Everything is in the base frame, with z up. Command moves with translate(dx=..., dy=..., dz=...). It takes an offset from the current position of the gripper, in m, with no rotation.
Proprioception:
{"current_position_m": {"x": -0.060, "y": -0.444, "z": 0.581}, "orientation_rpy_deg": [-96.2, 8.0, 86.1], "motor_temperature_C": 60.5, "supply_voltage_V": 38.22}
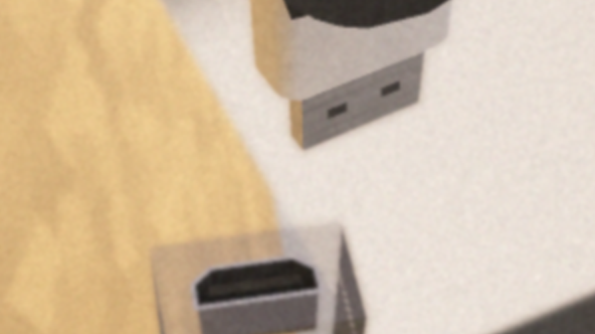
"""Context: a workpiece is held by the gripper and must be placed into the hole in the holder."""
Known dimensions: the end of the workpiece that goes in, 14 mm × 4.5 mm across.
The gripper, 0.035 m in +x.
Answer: translate(dx=0.035, dy=0.000, dz=0.000)

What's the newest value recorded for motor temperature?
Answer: 60.5 C
